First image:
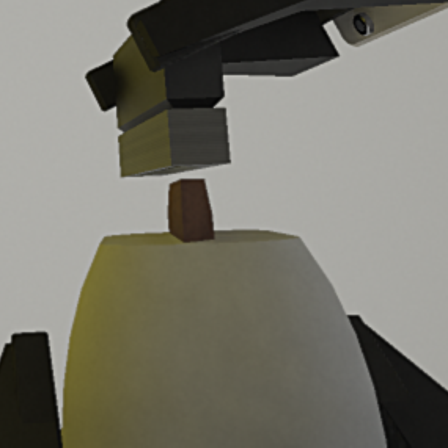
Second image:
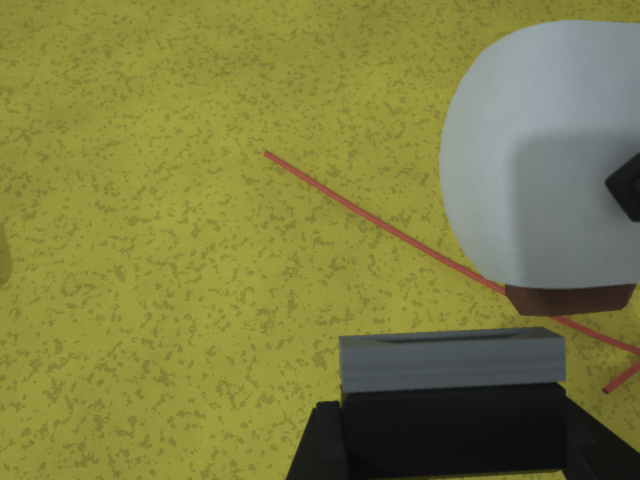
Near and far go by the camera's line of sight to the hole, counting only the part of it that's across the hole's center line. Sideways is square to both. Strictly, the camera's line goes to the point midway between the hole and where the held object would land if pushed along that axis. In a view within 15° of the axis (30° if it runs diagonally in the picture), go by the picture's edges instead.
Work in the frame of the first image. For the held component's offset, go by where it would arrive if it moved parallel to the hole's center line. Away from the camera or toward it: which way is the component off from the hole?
toward
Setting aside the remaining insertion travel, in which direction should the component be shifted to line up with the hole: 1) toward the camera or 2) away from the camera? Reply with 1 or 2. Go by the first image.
2
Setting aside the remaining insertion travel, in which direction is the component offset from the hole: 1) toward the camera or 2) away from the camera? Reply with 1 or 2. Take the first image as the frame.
1
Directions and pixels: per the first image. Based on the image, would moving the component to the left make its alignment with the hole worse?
No
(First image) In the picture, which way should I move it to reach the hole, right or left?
left
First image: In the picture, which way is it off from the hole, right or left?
right
